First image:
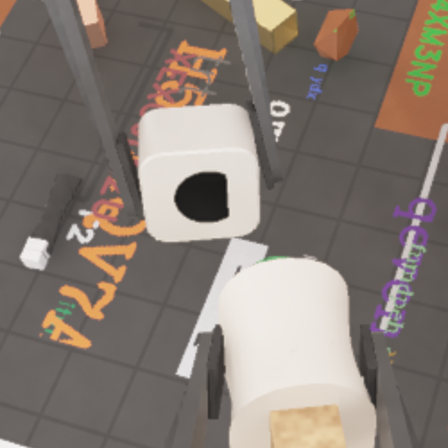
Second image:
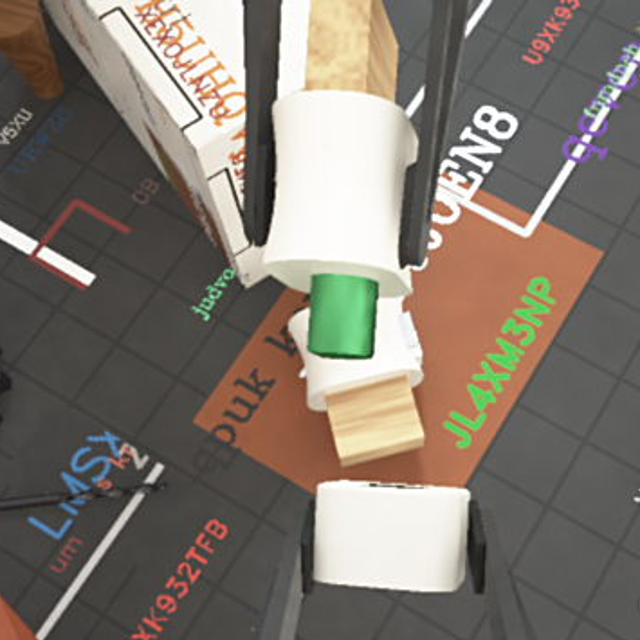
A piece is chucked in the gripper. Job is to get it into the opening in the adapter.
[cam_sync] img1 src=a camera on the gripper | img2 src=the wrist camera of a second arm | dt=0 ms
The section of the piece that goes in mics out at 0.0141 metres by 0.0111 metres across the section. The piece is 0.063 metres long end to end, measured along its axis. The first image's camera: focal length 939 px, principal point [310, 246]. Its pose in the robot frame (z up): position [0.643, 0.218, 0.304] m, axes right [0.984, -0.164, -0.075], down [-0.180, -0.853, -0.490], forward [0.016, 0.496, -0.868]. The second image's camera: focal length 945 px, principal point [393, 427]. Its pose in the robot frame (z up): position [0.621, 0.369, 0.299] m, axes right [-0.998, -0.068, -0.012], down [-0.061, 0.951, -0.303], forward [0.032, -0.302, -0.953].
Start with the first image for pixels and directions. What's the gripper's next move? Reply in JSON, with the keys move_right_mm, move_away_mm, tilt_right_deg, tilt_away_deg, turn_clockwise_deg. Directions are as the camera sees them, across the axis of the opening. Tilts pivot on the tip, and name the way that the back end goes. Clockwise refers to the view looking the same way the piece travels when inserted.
{"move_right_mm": -11.6, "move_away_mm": -4.1, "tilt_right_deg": 0, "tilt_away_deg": 0, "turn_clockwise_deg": 0}
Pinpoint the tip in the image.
[275, 280]
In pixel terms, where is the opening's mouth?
[208, 197]
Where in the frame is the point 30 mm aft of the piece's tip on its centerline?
[294, 401]
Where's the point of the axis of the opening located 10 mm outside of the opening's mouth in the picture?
[211, 229]
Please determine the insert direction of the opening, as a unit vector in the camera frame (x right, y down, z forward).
[-0.14, -0.68, 0.72]
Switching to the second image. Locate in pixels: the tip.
[335, 356]
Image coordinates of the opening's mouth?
[388, 486]
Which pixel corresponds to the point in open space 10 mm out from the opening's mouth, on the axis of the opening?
[391, 429]
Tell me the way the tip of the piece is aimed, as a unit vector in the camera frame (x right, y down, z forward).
[-0.06, 1.00, -0.02]
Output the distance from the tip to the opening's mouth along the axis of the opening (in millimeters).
22.9 mm
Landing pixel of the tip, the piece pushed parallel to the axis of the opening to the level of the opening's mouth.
[327, 481]
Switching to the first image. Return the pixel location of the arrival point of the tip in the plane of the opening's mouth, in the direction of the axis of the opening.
[263, 205]
